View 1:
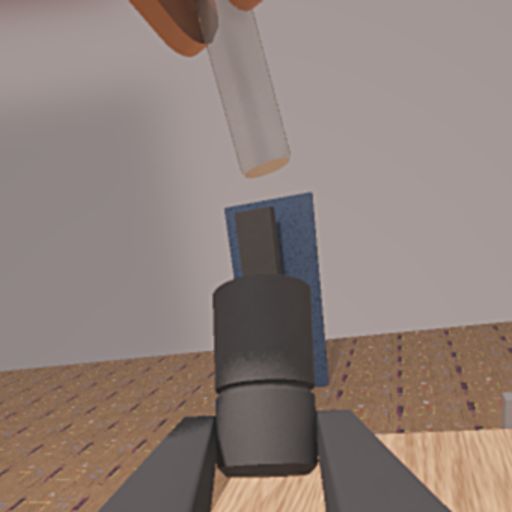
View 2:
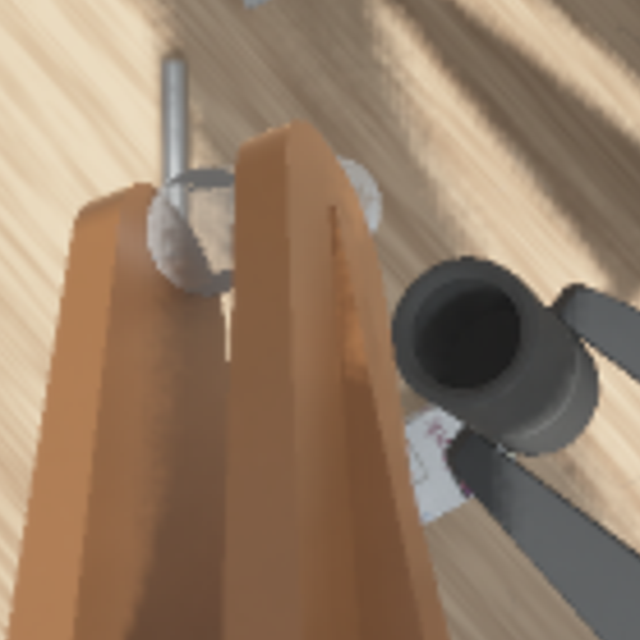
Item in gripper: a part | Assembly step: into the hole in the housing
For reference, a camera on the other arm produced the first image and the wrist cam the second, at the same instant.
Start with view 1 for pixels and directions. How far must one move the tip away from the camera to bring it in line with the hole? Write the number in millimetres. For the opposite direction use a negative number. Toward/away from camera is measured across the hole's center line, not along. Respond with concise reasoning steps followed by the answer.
View 1: tip at x=267, y=168, hole at x=261, y=292
View 2: tip at x=334, y=205, hole at x=462, y=330
Let g be the gap along the axis, d the offset away from view 1's camera, and s the offset to the right in view 1
s ≈ 2.1 mm
In view 1 it looks 24.6 mm out along the axis: 0.94 g - 0.35 d = 24.6
In view 2 it looks 18.6 mm out along the axis: 0.37 g + 0.93 d + 0.06 s = 18.6
Solving: g = 29.2 mm, d = 8.2 mm
Answer: -8.2
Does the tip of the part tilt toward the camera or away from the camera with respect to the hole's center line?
away
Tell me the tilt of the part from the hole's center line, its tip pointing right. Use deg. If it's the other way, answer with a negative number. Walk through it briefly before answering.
Tip at x=267, y=168
30 mm back along its center line: x=225, y=12
If it were straight, that would be at x=262, y=33
The difference has a component of 35.4 px left
At about 4.92 px/mm, that's 35.4 / 4.92 = 7.2 mm
Its rear end leans asin(7.2 / 30) = 14° that way, so its tip points right
Answer: 14
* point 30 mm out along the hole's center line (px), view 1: x=255, y=141
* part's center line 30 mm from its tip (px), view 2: x=242, y=224
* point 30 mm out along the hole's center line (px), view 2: x=378, y=261
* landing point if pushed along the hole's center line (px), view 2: x=420, y=279
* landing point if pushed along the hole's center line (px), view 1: x=272, y=306
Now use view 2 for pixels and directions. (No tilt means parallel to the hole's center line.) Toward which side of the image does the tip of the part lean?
Left
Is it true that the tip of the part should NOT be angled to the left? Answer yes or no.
yes
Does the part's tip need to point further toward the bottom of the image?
Yes
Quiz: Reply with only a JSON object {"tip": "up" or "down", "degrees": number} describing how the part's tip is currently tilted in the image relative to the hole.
{"tip": "up", "degrees": 21}
